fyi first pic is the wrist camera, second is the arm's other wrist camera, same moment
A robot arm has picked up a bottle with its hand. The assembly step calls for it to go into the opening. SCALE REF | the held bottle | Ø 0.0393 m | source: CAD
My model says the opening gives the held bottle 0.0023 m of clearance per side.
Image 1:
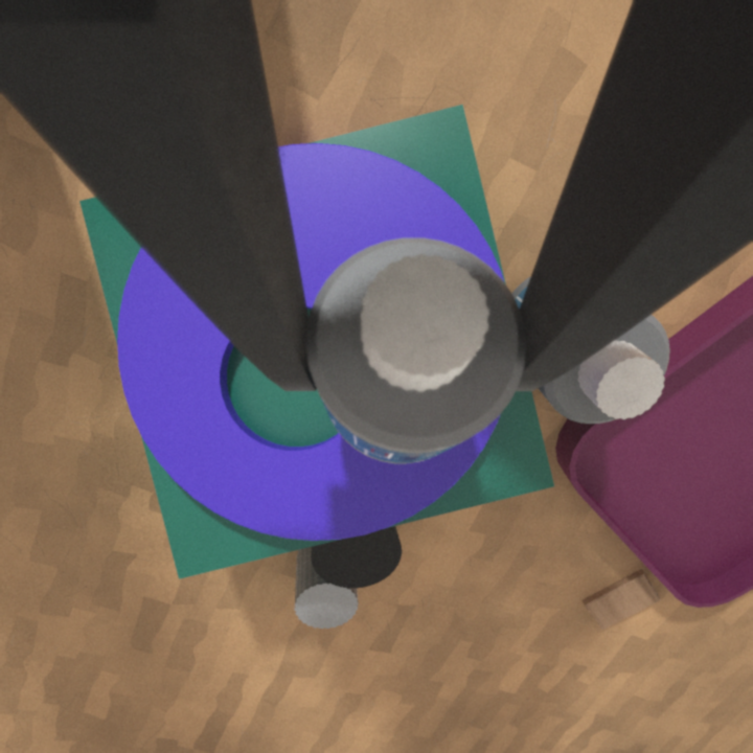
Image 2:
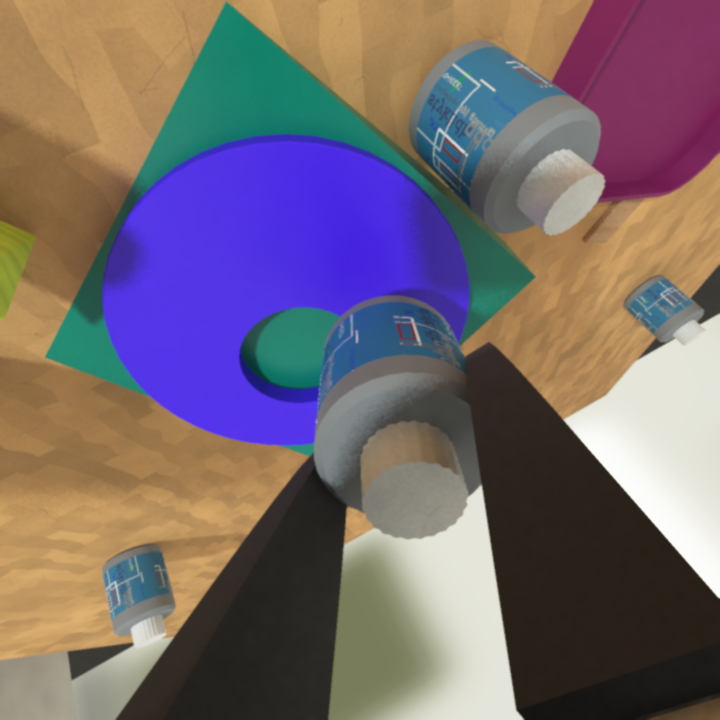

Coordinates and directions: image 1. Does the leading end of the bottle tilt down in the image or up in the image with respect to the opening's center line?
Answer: down
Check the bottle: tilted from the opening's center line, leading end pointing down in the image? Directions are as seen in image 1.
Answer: yes
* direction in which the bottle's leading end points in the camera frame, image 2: [-0.02, -0.47, 0.88]
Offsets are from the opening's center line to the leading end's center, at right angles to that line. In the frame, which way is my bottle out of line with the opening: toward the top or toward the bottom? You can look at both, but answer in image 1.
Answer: bottom
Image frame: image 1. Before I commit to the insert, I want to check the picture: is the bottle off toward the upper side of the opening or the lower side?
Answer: It's off toward the lower side in the picture.
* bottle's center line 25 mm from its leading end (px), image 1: [407, 364]
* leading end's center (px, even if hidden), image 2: [389, 355]
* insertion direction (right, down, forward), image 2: [-0.15, -0.64, 0.76]
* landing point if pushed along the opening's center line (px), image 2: [375, 312]
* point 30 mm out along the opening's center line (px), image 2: [307, 421]
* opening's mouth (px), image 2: [302, 359]
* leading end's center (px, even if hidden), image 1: [399, 387]
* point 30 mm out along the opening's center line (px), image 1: [273, 382]
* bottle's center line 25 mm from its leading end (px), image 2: [397, 401]
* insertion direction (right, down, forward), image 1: [0.00, -0.03, 1.00]
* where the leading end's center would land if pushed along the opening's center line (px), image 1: [396, 383]
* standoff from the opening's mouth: 22.7 mm
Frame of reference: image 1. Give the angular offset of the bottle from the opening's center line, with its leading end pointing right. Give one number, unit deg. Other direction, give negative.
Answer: -1
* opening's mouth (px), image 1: [292, 378]
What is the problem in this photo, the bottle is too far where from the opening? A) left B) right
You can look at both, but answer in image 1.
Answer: B
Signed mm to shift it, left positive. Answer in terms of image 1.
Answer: 31.2 mm
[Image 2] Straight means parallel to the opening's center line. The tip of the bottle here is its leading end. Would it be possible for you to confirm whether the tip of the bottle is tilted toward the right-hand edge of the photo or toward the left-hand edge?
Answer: It is tilted toward the right-hand edge.
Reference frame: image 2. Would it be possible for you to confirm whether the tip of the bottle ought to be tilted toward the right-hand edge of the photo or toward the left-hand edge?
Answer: It ought to be tilted toward the left-hand edge.
